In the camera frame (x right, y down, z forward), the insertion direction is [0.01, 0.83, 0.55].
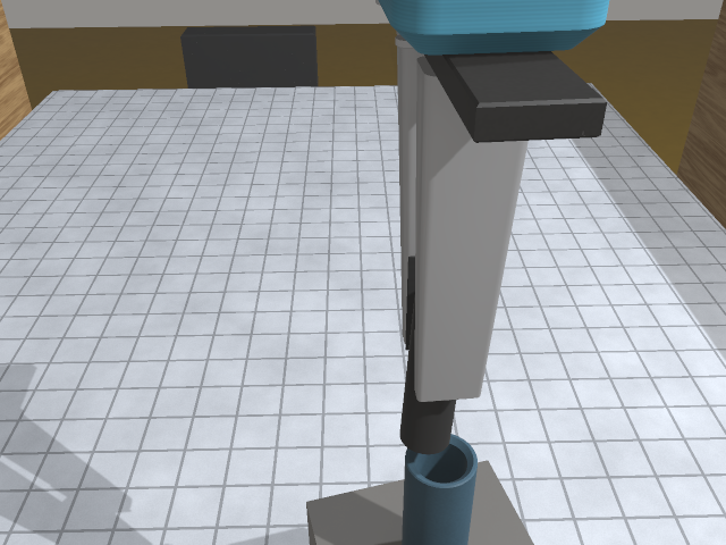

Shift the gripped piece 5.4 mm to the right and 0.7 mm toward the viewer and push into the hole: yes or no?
No. Swing the gripped piece's upper end 3 degrees to the left and 4 degrees toward the viewer, pivoting on its leading end. Then make that move, and guide it straight in.
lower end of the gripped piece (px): [424, 436]
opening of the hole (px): [441, 457]
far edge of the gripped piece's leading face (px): [426, 419]
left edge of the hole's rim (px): [414, 455]
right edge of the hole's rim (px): [467, 460]
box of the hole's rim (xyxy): [414, 438, 467, 478]
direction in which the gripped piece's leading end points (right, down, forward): [-0.05, 0.86, 0.50]
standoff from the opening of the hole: 8.0 mm
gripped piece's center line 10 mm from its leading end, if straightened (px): [426, 411]
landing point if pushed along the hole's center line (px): [423, 454]
